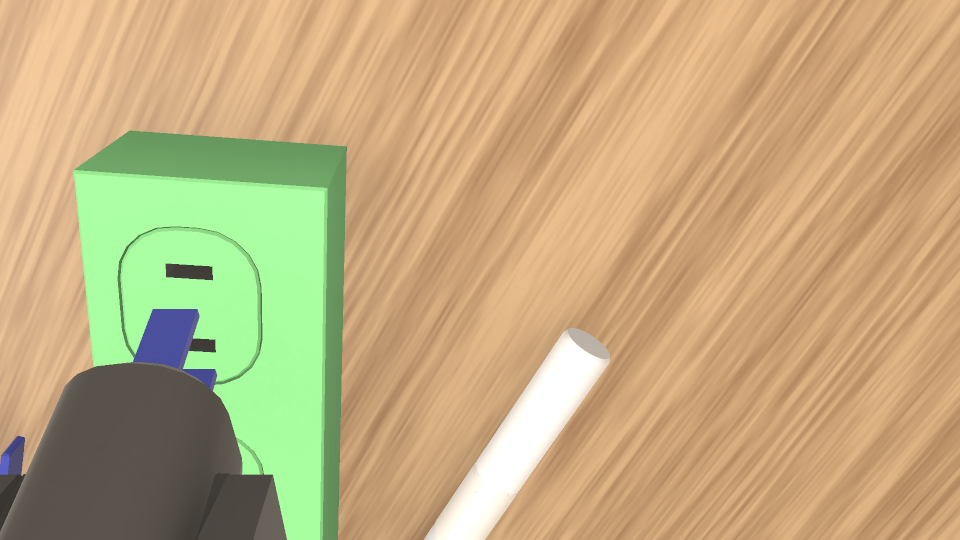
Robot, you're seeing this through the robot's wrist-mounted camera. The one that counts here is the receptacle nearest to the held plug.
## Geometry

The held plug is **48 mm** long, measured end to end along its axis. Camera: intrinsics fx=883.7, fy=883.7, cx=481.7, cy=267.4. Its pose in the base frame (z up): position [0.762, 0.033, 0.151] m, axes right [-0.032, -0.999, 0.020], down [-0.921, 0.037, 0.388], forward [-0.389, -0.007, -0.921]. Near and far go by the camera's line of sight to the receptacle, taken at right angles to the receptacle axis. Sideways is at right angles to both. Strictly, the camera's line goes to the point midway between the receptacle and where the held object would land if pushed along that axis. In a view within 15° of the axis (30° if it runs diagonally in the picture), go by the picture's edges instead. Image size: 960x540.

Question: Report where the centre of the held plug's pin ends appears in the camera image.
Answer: (186, 341)

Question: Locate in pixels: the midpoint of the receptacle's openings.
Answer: (191, 308)

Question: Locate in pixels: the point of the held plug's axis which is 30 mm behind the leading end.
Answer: (128, 521)

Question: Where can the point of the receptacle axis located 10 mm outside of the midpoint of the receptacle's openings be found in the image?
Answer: (171, 338)

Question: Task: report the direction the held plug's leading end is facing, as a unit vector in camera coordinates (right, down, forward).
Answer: [-0.01, -0.67, 0.74]

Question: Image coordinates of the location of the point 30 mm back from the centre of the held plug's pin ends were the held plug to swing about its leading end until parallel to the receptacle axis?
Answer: (112, 462)

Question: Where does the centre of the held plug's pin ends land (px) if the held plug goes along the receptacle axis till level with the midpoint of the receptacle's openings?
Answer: (205, 311)

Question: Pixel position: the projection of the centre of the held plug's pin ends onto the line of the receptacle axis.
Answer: (171, 338)

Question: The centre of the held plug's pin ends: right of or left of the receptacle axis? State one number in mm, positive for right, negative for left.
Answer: 2.1

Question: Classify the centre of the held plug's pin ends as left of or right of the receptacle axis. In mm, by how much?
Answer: Right, 2.1 mm

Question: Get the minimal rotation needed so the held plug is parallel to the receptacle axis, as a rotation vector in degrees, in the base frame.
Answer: [1, 19, 0]

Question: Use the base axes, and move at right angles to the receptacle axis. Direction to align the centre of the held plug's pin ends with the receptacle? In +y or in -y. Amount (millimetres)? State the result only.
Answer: +y, 2.1 mm

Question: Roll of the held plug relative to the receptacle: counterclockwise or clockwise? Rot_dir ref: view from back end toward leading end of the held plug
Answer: Counterclockwise

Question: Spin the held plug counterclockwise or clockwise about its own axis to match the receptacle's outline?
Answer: Clockwise

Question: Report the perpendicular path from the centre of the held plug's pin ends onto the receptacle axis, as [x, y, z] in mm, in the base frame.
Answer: [0.6, 2.1, 0.0]

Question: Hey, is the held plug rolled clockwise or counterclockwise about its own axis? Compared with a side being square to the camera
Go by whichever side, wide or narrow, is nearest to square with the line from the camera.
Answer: Counterclockwise

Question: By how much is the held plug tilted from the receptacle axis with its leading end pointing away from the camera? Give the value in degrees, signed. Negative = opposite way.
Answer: -16

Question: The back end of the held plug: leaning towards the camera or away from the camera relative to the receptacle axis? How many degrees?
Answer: Away, 16°

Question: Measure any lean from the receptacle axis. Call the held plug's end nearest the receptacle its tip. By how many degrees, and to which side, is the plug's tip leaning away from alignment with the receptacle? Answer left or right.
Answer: 10 degrees, left

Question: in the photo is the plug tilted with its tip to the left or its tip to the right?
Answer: left
